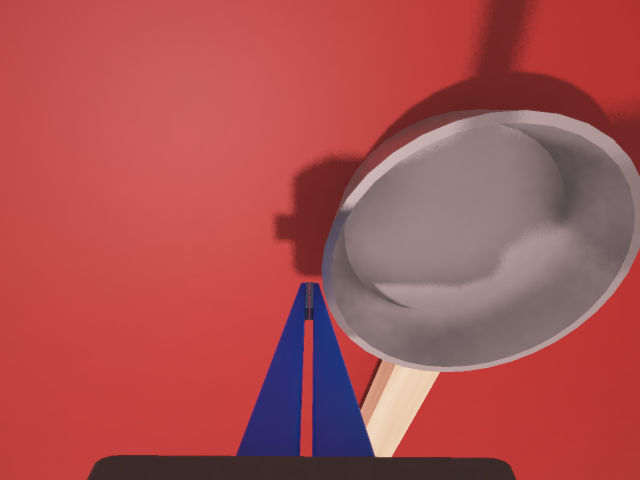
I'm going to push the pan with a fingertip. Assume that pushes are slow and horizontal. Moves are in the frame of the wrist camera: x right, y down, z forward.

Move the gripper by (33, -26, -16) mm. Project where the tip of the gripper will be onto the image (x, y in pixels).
(396, 226)

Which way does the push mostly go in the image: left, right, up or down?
right

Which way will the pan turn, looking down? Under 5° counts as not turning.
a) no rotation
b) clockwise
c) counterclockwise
b

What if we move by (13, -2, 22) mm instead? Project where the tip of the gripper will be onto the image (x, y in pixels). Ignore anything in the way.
(338, 278)

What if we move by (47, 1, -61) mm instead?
(487, 322)

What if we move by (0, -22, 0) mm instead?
(309, 236)

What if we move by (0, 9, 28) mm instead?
(312, 298)
